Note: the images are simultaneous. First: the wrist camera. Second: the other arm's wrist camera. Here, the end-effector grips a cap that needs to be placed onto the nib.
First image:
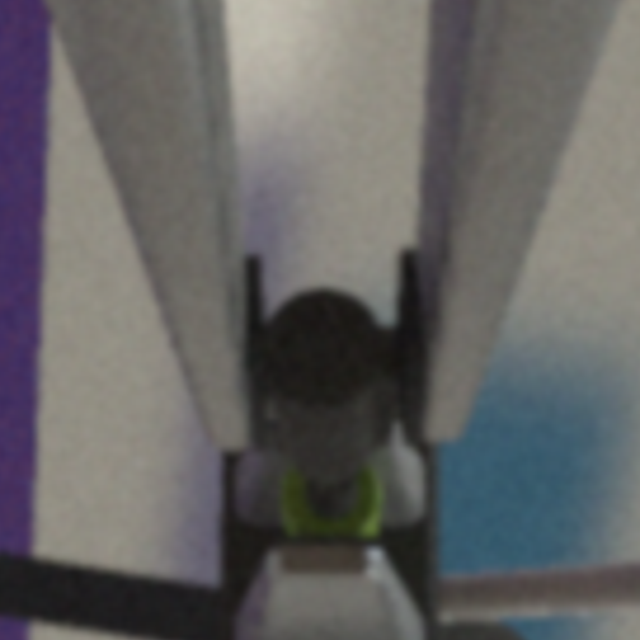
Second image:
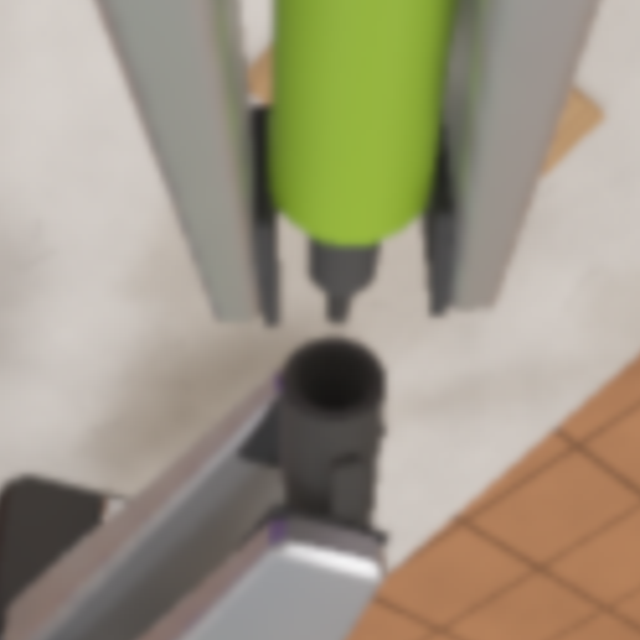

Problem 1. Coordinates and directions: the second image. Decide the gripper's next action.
It's lined up and straight, so guide it straight on.
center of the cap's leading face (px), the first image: [328, 436]
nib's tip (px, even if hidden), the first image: [330, 459]
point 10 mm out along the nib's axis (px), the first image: [330, 437]
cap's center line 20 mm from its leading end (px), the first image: [325, 389]
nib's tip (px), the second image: [337, 317]
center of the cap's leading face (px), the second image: [333, 377]
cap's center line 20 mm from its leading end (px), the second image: [330, 467]
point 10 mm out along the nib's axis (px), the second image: [332, 371]
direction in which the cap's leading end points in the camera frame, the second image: [0.01, -0.45, -0.89]
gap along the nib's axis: 11.6 mm
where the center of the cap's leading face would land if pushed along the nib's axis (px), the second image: [339, 315]
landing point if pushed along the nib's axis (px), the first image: [328, 461]
